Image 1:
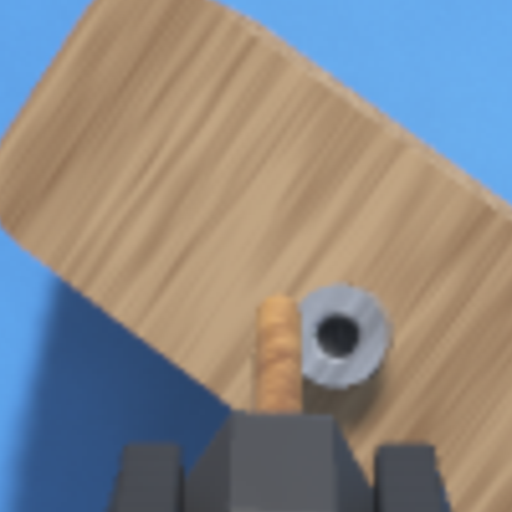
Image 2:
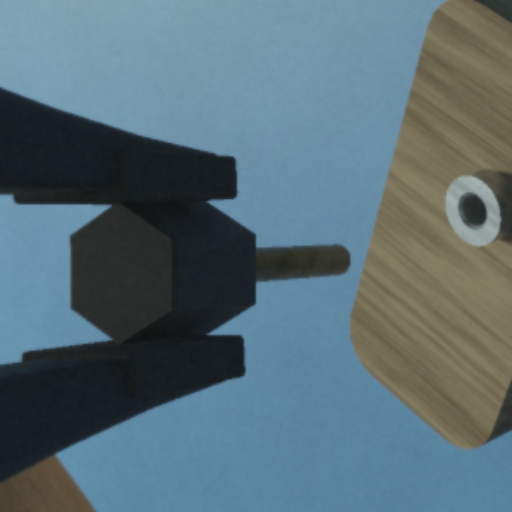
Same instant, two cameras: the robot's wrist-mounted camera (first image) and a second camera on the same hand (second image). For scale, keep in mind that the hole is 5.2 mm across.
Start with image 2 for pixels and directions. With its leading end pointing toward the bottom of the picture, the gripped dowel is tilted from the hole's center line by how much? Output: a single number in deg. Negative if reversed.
8

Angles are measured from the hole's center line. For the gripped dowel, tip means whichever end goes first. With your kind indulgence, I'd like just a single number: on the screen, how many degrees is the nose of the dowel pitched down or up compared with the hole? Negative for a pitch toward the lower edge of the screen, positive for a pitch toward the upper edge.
-8°

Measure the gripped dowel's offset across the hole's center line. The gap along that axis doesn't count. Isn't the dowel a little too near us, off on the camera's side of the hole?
No

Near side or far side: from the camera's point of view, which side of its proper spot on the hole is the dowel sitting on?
Far side

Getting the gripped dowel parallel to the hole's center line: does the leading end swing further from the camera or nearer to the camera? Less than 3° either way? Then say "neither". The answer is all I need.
Nearer

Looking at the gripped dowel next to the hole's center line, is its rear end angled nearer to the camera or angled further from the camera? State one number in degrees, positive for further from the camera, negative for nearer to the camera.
-26
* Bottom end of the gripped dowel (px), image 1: [278, 316]
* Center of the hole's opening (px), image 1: [336, 335]
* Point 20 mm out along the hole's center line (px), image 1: [295, 336]
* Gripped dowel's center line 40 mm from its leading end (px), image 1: [278, 494]
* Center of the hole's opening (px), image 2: [472, 211]
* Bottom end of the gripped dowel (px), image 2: [336, 259]
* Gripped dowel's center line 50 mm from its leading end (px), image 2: [157, 271]
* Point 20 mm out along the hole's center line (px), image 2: [385, 245]
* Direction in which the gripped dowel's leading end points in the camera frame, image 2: [0.49, -0.07, 0.87]
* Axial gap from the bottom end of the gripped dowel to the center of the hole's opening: 28 mm
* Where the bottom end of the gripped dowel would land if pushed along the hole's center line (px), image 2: [462, 210]
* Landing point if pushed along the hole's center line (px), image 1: [338, 317]

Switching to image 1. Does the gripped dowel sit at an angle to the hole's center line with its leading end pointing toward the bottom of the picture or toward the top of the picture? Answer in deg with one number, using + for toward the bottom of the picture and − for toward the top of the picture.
-24

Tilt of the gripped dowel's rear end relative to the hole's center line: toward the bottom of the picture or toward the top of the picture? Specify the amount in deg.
Down, 24°
